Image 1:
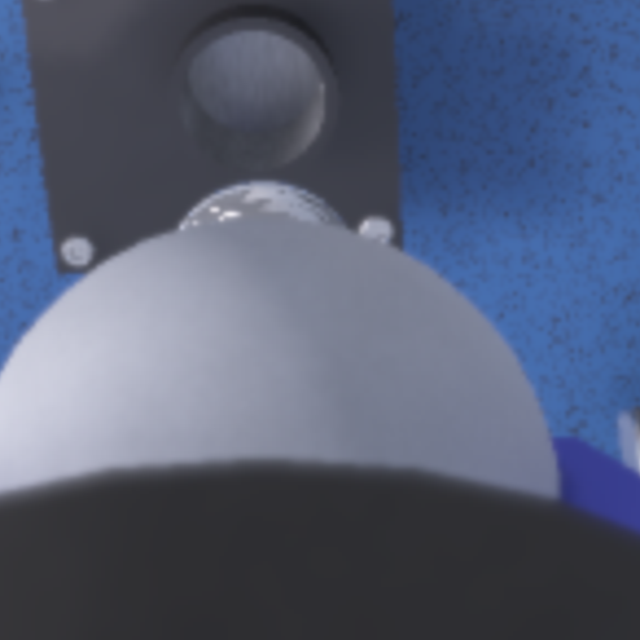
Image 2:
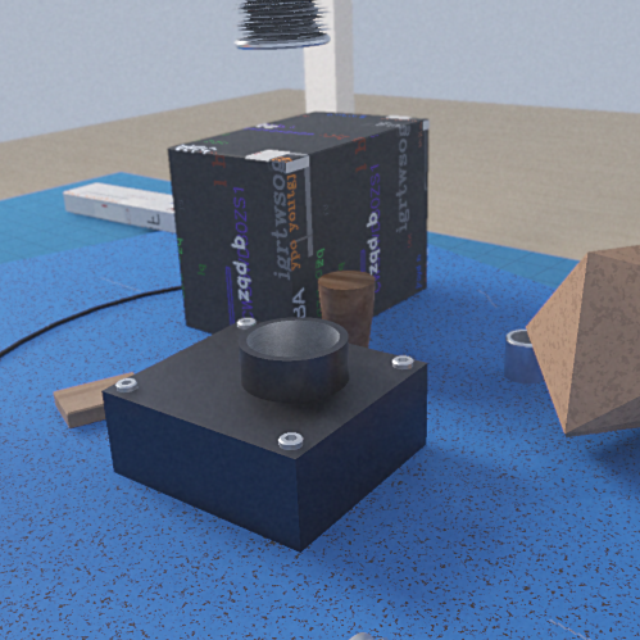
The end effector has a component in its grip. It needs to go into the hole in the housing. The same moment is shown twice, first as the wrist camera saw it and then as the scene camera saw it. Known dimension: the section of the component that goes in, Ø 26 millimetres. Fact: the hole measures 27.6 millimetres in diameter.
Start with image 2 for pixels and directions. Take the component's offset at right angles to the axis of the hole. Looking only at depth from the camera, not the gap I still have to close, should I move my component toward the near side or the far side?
Toward the far side.
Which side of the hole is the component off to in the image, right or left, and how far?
Right, 1 mm
